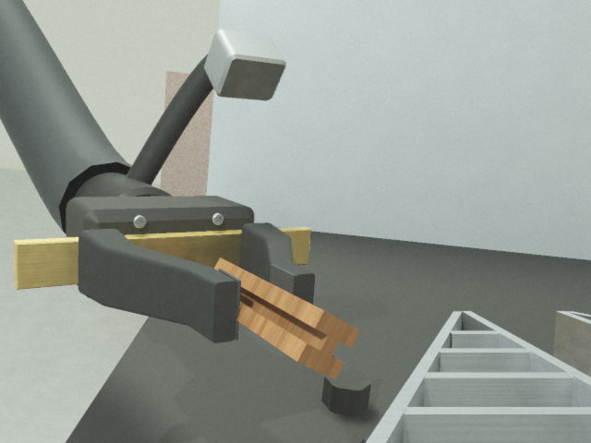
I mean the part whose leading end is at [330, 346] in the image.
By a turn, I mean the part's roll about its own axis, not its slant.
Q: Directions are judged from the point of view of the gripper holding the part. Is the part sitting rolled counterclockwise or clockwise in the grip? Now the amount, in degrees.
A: counterclockwise, 30 deg
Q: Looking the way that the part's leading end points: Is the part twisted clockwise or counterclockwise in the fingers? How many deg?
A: counterclockwise, 30 deg
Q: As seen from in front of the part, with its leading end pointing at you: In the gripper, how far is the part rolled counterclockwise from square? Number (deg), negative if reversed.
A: -30
